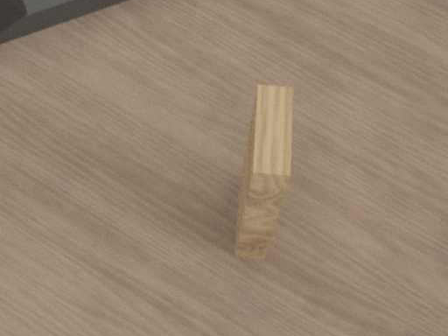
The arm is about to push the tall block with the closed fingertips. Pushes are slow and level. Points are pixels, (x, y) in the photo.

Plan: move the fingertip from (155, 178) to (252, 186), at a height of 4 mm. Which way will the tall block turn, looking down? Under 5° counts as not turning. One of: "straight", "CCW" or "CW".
CW
